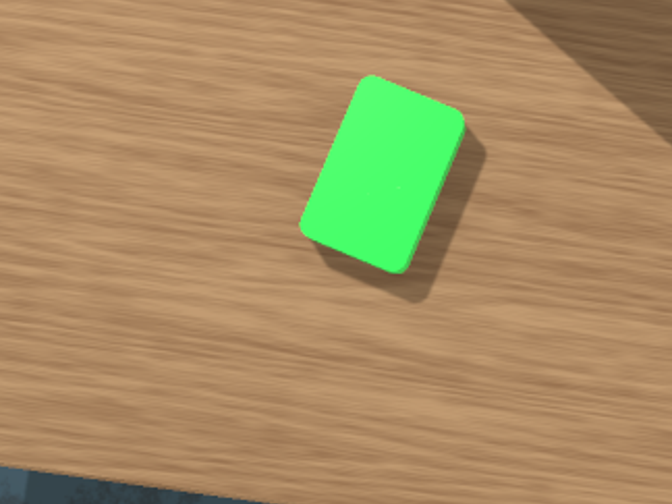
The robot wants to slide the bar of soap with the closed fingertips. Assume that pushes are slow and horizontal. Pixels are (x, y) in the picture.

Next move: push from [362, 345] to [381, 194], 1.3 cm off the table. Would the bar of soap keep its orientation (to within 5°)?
Yes

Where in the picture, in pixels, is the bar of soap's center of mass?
[384, 175]

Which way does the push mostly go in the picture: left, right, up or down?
up
